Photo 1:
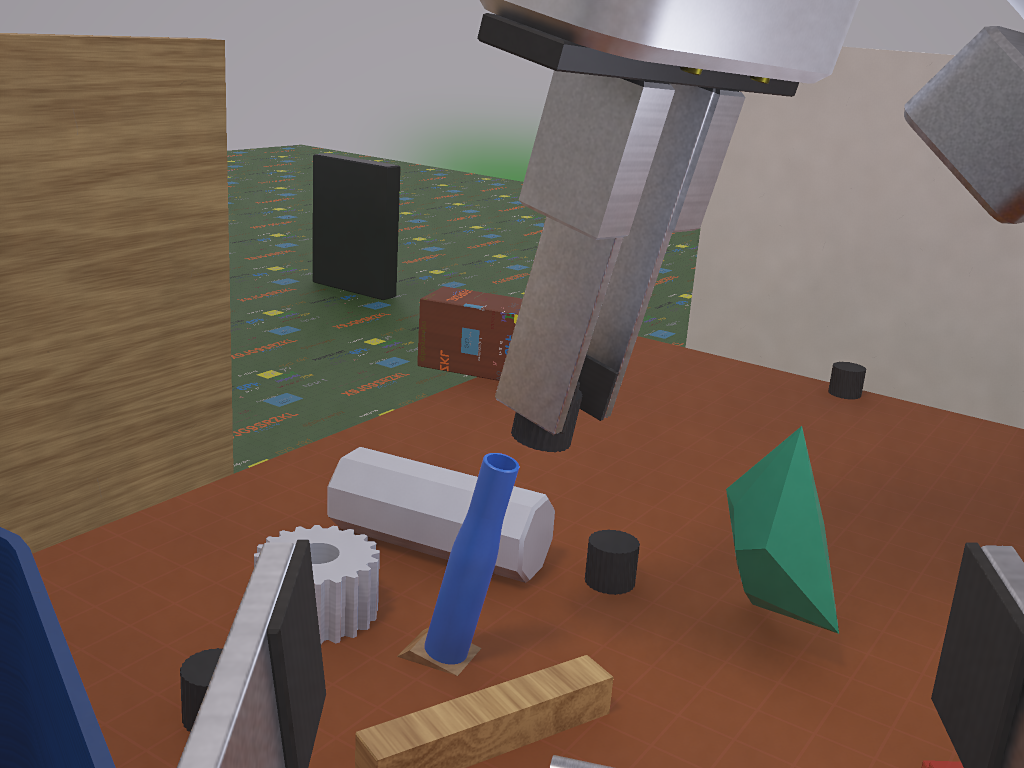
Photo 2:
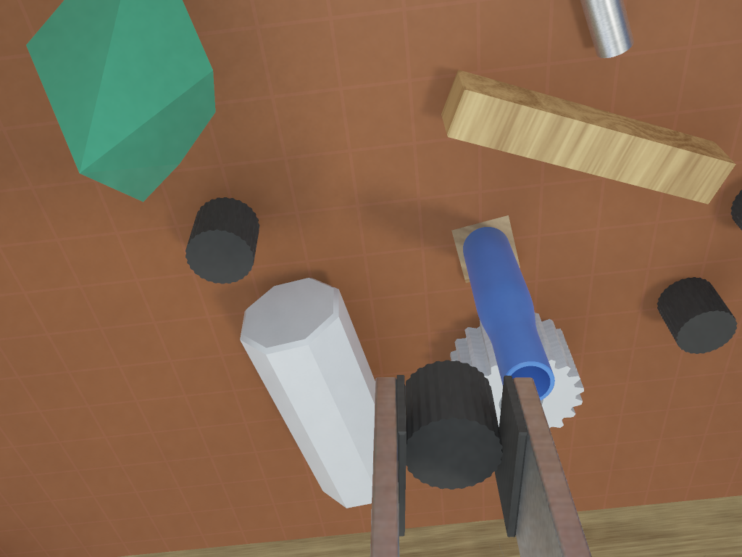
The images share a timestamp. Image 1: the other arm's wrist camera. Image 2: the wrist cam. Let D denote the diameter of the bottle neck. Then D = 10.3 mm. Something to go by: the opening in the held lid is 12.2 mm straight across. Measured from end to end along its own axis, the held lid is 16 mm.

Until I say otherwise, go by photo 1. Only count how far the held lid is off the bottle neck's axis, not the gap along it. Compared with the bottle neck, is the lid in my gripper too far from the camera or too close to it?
It's too far from the camera.
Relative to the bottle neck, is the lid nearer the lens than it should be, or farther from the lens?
Farther
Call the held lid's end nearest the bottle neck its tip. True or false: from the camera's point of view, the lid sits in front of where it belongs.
False
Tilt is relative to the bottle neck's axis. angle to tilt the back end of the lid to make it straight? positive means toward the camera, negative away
+3°
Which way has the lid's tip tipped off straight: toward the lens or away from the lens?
Toward the lens, by 3°.
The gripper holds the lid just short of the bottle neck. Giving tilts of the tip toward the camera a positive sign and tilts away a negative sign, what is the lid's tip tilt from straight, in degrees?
+3°
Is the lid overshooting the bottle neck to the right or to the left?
right
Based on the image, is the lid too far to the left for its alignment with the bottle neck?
No
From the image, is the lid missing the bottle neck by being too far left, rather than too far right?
No
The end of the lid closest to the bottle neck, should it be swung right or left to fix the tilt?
It should be swung left.
